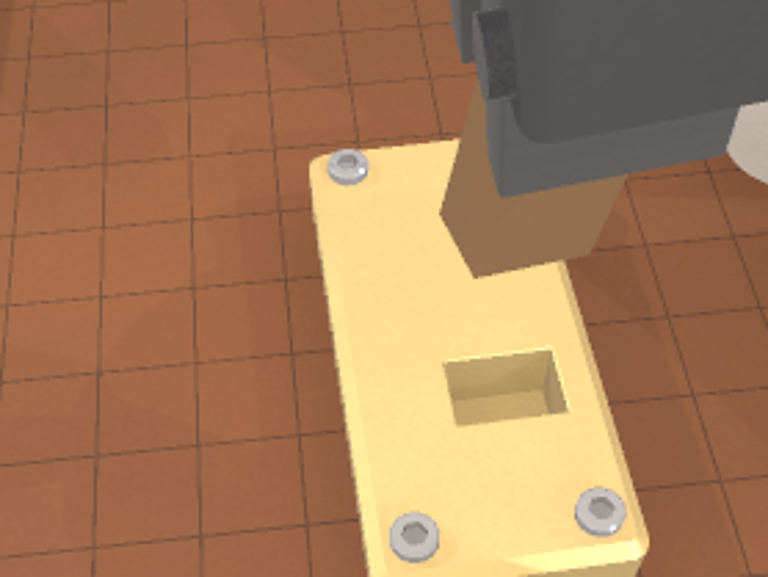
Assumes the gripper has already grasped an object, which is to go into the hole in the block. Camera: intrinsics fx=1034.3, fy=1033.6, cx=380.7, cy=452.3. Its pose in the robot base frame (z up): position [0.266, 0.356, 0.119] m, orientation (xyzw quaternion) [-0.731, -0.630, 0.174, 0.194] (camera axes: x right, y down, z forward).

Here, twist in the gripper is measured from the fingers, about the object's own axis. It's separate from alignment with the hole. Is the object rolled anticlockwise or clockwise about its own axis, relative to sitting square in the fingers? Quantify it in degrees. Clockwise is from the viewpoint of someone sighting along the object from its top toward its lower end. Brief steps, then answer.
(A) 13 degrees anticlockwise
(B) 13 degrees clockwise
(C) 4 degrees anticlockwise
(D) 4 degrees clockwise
Across its lower end, its midline runs from [462, 250] to [560, 230]
Square in the fingers, that would run from [458, 240] to [565, 240]
So it's rolled about 13° anticlockwise
Answer: A
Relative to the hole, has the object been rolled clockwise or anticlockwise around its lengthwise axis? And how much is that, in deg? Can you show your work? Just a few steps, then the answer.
Across its lower end, its midline runs from [462, 250] to [560, 230]
Matched to the hole, that would run from [458, 240] to [565, 240]
So it's rolled about 13° anticlockwise
Answer: Anticlockwise, 13 degrees
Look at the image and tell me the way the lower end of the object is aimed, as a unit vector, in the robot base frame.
[0.00, -0.16, -0.99]
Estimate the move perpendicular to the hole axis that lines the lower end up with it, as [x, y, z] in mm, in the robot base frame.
[-0.1, 1.9, 0.0]
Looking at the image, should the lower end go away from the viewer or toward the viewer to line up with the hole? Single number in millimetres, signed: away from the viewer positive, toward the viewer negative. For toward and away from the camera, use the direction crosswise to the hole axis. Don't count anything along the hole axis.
0.7
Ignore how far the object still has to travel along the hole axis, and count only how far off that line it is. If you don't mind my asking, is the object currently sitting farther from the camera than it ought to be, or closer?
closer
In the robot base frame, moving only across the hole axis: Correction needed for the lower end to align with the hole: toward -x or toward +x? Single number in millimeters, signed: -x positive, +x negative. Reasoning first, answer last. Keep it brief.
Move to the right ≈ 1.8 mm, along [0.32, 0.95, 0.00]
Move away from the viewer ≈ 0.7 mm, along [-0.95, 0.32, 0.00]
x: 1.8 × 0.32 + 0.7 × -0.95 = -0.1 mm
Answer: 0.1
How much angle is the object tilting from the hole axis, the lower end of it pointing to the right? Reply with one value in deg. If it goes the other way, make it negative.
-9
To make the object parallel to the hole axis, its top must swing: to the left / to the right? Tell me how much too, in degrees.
Left, 9 degrees
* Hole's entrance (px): [505, 385]
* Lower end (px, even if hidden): [512, 240]
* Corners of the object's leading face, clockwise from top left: [448, 224], [546, 206], [575, 255], [476, 276]
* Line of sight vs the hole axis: 34 degrees
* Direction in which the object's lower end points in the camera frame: [-0.15, 0.52, 0.84]
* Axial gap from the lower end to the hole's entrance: 27.3 mm
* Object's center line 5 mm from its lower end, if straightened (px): [517, 205]
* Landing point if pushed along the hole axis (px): [490, 388]
